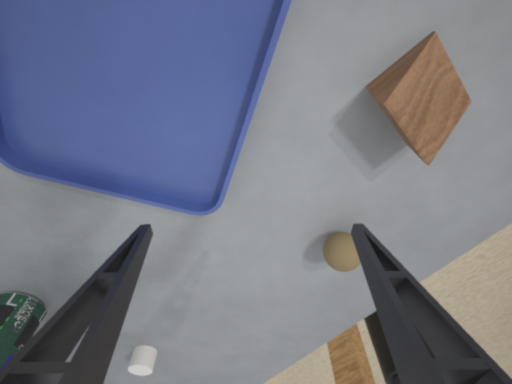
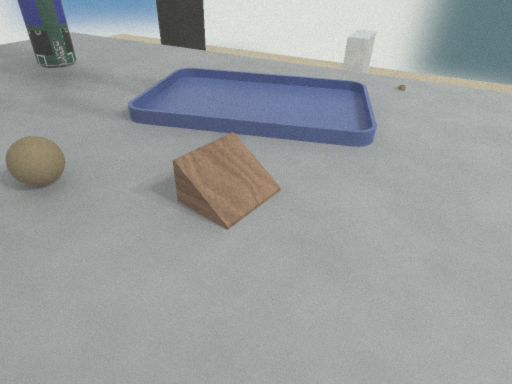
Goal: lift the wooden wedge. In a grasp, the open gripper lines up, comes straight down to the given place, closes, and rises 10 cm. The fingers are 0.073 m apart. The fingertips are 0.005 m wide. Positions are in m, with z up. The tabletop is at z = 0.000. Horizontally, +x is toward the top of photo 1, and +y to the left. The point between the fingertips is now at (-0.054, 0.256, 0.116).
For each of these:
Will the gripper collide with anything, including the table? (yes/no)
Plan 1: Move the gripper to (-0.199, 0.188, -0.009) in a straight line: yes
